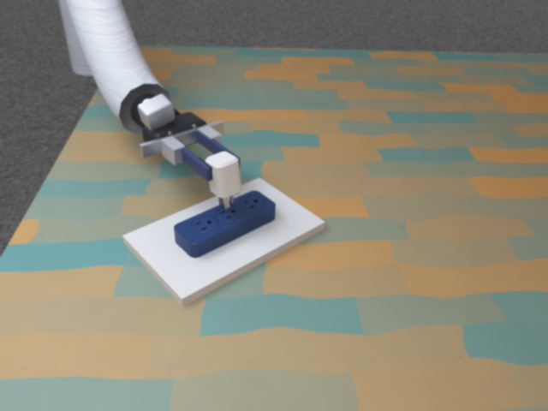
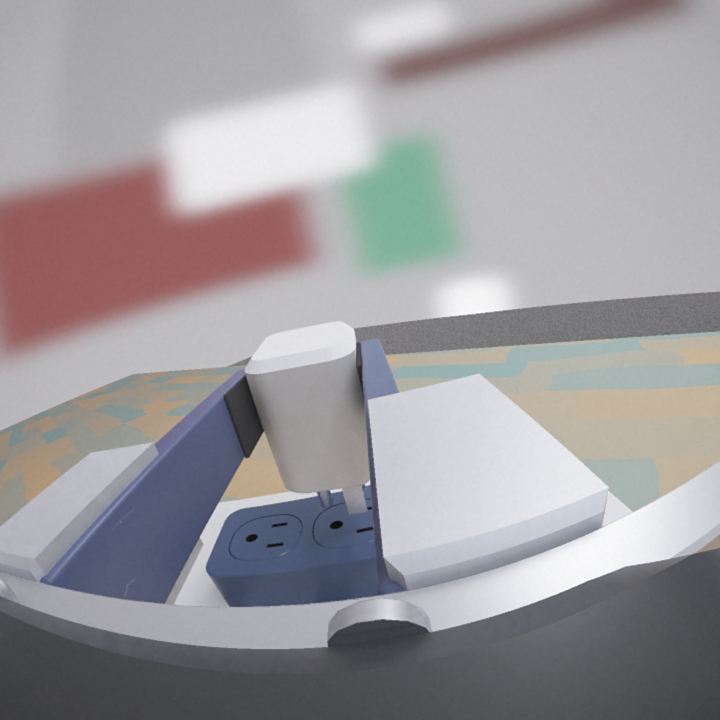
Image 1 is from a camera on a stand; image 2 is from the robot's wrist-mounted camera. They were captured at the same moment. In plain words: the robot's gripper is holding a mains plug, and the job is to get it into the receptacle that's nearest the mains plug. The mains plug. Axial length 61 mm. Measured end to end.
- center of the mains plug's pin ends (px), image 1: (227, 204)
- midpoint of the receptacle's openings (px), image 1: (229, 213)
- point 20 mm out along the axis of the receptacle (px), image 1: (229, 199)
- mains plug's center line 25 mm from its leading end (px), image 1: (225, 186)
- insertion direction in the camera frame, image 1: [-0.04, 0.81, 0.59]
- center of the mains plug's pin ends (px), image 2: (343, 502)
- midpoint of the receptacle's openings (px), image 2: (351, 521)
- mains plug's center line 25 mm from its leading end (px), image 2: (327, 446)
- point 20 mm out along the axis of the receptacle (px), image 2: (338, 479)
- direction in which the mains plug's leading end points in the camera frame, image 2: [0.18, 0.92, 0.34]
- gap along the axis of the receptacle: 12 mm
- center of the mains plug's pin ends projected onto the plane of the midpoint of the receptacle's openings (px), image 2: (351, 526)
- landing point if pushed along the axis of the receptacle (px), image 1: (228, 212)
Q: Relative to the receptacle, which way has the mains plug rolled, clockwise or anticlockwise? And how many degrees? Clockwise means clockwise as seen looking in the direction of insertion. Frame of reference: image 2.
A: 3 degrees clockwise
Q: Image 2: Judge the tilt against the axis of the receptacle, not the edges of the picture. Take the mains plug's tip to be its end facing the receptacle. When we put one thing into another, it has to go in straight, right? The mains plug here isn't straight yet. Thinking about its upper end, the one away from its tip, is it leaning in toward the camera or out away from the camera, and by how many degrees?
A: In toward the camera, 7 degrees.
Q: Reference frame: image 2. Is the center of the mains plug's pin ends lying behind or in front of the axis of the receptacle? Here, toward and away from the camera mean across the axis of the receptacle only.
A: in front
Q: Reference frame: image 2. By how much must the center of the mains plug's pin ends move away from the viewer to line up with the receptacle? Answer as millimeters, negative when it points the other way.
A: 3
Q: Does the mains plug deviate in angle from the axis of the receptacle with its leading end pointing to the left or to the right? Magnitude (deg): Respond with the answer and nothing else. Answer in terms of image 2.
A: 1 degree left
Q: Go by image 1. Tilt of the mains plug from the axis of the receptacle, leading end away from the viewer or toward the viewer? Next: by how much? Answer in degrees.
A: 4 degrees toward
